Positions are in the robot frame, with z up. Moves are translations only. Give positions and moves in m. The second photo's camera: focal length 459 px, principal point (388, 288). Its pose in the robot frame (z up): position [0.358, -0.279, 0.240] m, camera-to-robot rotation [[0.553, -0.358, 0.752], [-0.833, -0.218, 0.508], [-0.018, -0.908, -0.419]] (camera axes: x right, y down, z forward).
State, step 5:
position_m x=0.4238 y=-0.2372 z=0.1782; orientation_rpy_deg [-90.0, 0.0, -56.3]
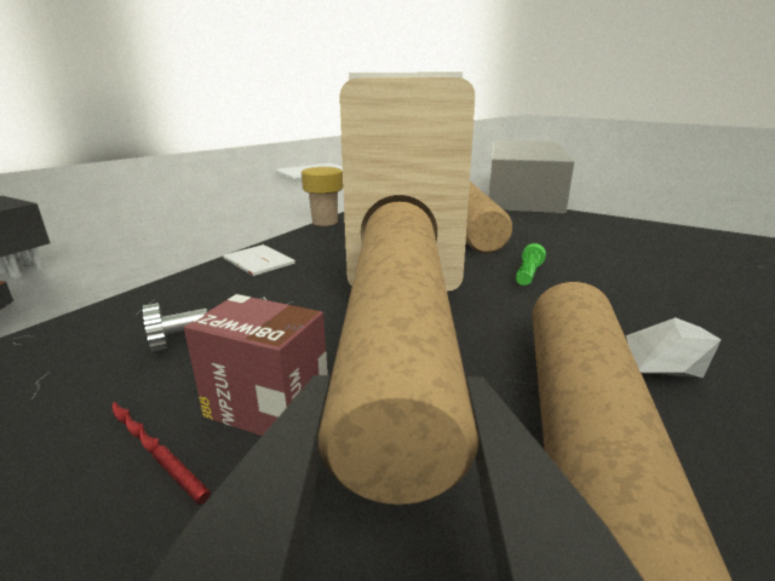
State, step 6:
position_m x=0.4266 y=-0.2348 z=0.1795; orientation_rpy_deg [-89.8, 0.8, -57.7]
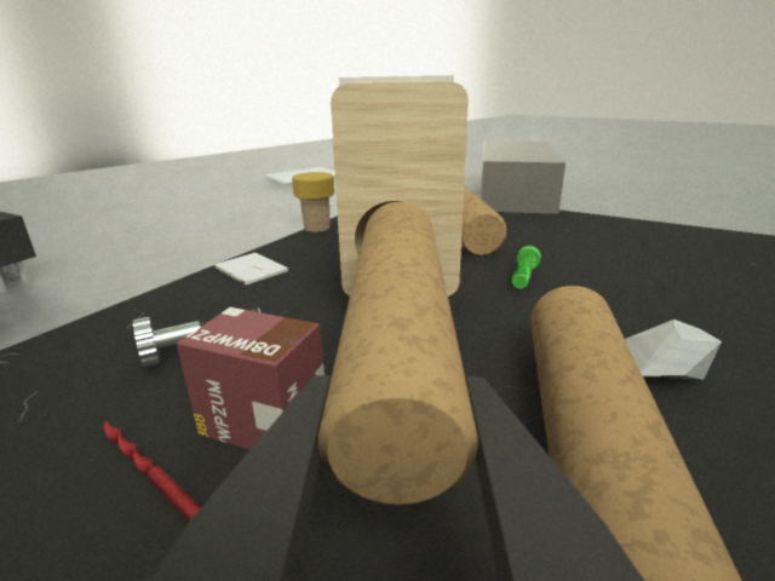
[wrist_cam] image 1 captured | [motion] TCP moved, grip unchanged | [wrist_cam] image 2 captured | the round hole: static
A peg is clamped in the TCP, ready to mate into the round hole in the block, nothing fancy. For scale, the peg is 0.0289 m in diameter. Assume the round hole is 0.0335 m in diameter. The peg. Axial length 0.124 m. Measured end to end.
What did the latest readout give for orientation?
[-89.8, 0.8, -57.7]
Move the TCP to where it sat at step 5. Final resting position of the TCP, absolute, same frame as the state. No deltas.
x=0.4238 y=-0.2372 z=0.1782
